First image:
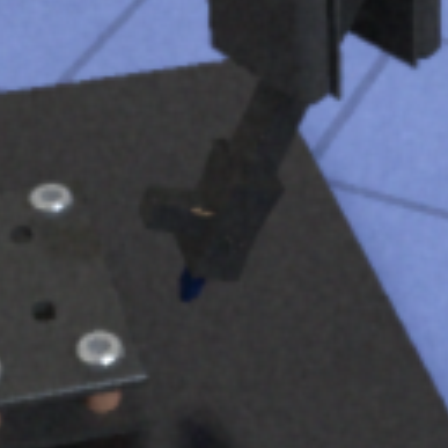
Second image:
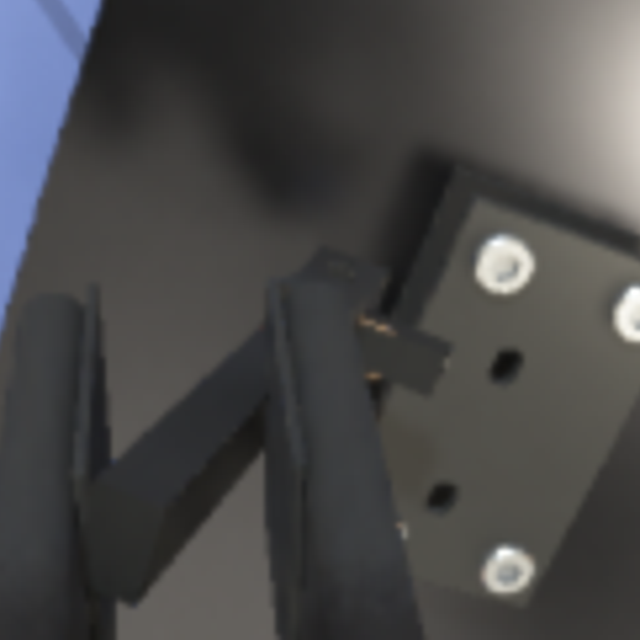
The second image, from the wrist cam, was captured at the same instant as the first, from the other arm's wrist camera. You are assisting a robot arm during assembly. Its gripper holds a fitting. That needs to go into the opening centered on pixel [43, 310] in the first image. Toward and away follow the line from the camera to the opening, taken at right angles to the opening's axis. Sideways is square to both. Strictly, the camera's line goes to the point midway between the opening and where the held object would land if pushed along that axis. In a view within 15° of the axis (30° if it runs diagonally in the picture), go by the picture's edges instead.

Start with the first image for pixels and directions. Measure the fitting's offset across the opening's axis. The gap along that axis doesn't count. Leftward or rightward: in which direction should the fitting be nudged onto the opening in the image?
Leftward

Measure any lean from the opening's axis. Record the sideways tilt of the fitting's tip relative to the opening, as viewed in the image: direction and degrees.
Left, 22°

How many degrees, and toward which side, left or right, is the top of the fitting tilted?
22 degrees, right

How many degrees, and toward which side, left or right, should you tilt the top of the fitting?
22 degrees, left

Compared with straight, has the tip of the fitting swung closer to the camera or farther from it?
closer
